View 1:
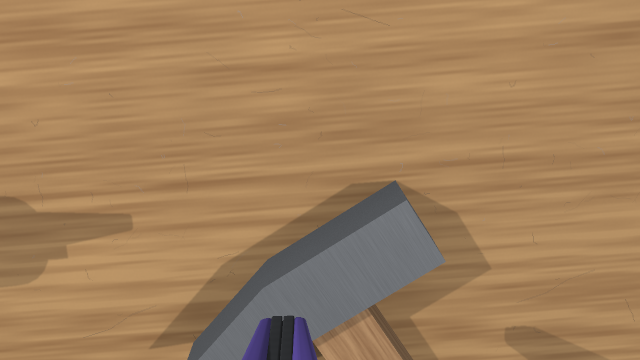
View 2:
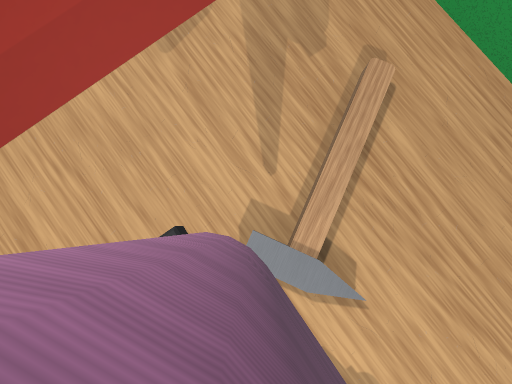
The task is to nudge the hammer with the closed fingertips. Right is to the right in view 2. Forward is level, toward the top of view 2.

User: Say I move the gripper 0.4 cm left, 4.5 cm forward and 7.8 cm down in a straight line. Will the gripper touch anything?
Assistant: Yes
